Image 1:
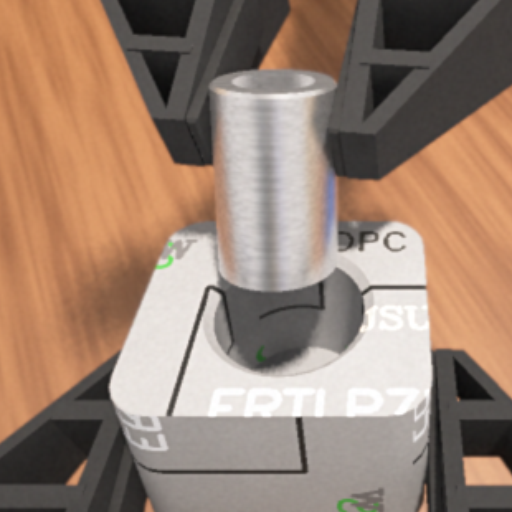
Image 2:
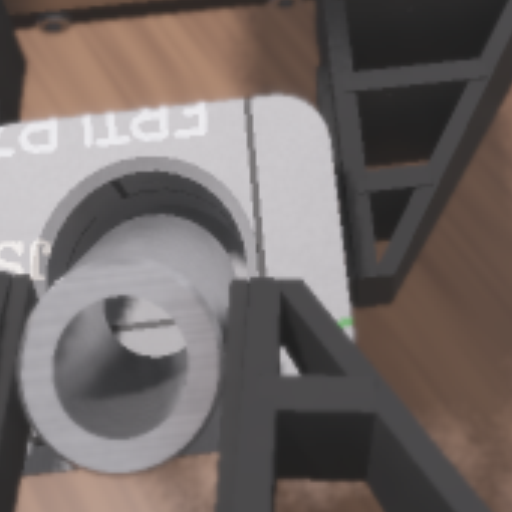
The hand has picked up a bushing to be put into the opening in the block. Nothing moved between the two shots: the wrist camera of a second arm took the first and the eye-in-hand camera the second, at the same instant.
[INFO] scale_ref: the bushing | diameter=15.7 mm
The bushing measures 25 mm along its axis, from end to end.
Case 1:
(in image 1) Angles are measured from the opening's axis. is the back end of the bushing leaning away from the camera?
yes
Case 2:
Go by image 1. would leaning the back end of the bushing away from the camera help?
no
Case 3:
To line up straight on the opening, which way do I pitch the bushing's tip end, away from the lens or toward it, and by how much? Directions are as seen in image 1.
Away from the lens, 16.1°
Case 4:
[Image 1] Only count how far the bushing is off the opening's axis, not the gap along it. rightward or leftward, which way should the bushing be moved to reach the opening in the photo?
rightward
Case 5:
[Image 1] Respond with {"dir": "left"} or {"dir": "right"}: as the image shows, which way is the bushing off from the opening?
{"dir": "left"}
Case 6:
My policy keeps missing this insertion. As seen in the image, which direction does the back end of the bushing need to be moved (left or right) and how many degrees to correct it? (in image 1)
Left, 4.8 degrees
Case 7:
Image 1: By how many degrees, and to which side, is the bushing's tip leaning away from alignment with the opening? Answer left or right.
4.8 degrees, left
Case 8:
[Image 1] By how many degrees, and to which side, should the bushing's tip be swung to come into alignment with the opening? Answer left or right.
4.8 degrees, right
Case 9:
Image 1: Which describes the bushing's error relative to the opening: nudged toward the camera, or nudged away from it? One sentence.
It's nudged away from the camera.
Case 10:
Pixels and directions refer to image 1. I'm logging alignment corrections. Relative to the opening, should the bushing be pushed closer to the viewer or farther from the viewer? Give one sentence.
It should be pushed closer to the viewer.
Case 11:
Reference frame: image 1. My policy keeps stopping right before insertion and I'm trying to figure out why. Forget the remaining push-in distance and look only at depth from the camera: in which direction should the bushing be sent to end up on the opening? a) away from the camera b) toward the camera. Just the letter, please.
b
